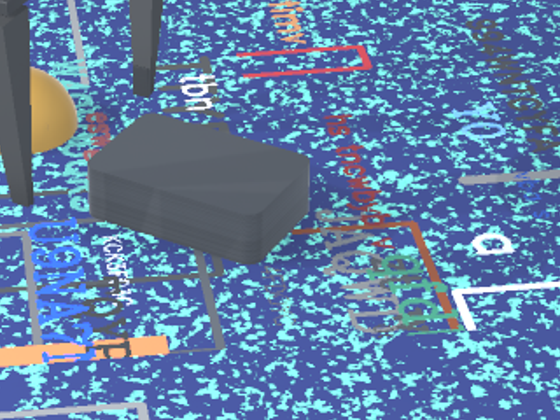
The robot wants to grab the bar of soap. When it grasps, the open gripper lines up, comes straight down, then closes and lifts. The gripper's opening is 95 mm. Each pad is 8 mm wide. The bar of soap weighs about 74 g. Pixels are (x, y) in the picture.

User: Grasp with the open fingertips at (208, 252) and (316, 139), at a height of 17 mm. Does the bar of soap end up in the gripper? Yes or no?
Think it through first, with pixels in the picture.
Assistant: Way in: clear.
The fingers overlap it by 6 mm from their tips.
Width at the pads: 50 mm
Once gripped, the pads press on it head-on.
Weight: about 74 g
Center of mass: (198, 186), 30 mm horizontally from the middle of where it's gripped
The pads can hold that.
Answer: Yes
